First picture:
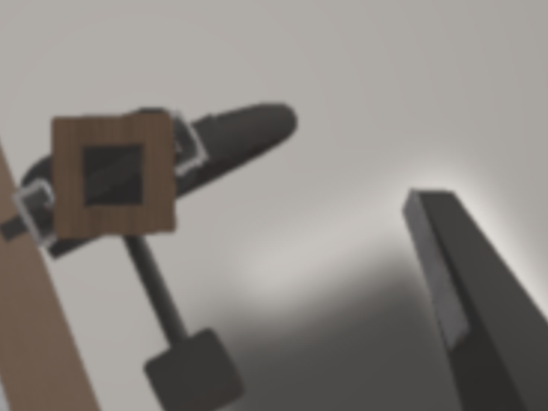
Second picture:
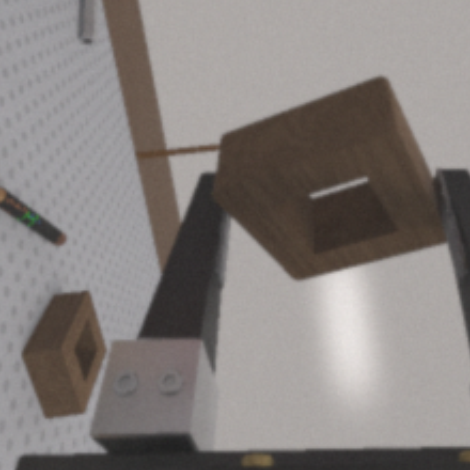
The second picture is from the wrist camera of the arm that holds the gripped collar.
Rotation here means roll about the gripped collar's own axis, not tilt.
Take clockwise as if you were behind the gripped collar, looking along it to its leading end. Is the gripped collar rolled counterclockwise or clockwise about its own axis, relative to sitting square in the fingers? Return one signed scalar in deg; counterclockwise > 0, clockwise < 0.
25
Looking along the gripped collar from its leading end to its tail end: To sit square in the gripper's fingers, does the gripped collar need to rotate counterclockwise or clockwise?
Counterclockwise
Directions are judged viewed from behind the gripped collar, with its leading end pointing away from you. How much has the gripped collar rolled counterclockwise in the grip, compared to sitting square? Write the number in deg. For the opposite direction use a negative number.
25
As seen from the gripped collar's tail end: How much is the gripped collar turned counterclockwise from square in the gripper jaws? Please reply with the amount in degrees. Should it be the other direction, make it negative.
25
